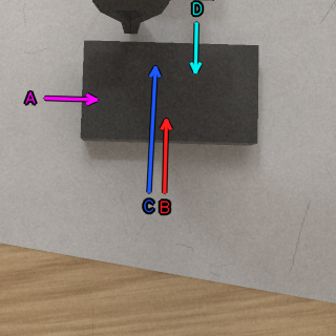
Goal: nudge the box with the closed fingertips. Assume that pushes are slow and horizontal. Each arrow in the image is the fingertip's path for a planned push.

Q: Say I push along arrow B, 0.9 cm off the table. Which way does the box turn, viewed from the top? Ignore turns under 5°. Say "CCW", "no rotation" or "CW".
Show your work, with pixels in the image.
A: The push goes from [164, 192] to [166, 120].
In the image, it goes mostly up.
The center of mass is at [169, 94].
The push's line passes through the center of mass.
Pushing up, through the center of mass, slides it with almost no turn.
Answer: no rotation
